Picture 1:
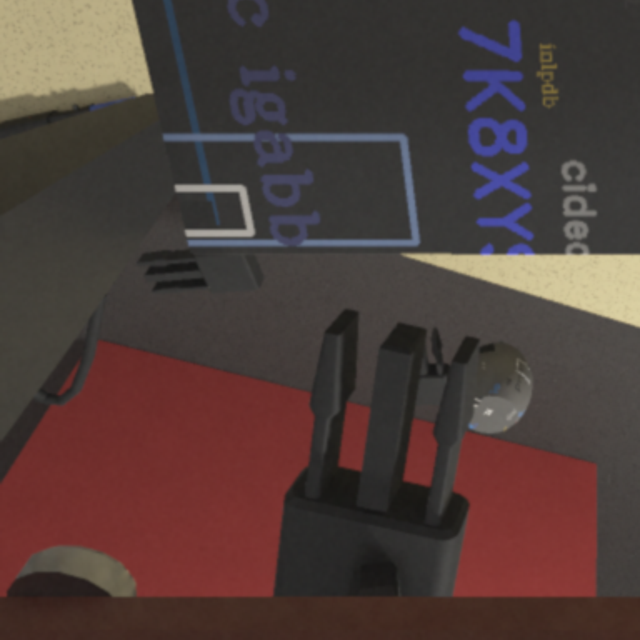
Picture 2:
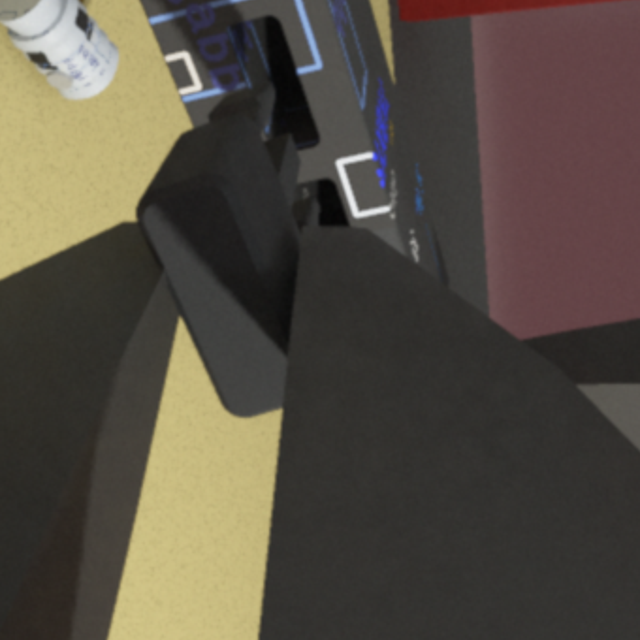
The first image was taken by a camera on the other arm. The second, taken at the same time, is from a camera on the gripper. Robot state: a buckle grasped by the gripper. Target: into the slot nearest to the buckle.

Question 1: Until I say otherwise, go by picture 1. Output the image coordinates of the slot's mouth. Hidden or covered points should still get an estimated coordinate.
(382, 210)
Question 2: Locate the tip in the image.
(404, 335)
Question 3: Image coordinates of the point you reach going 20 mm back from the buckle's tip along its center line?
(386, 450)
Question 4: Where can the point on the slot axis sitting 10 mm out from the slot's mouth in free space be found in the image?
(390, 273)
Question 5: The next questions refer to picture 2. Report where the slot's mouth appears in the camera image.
(275, 88)
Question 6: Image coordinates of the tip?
(272, 154)
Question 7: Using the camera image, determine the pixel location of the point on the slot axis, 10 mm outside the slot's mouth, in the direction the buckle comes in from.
(268, 117)
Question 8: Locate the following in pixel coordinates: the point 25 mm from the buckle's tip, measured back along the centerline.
(254, 212)
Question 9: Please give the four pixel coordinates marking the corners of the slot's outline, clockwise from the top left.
(223, 26), (277, 12), (323, 145), (273, 156)
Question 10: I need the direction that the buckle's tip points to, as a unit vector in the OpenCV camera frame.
[0.03, -0.40, 0.92]
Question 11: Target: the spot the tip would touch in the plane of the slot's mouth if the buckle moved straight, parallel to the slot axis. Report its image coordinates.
(285, 92)
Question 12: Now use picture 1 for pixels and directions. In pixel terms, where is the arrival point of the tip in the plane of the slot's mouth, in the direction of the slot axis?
(388, 215)
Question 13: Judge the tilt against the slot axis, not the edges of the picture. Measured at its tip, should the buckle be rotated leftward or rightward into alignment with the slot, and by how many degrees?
Leftward, 14°
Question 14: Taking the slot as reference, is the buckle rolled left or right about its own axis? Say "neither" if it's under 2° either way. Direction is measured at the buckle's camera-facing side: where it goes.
Left
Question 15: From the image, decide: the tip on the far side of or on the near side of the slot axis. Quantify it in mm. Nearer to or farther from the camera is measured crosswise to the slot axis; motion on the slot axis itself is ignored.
2 mm to the near side
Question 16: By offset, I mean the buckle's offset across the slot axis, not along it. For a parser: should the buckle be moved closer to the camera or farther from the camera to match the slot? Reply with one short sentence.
It should be moved farther from the camera.
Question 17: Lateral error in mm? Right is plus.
1 mm
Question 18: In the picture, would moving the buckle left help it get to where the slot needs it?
Yes
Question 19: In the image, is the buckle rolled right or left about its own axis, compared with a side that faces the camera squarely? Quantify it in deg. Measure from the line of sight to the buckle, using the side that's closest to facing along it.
15° left
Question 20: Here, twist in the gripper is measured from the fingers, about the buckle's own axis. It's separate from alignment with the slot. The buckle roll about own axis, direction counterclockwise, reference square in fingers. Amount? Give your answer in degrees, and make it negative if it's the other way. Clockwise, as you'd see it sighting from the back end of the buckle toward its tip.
21
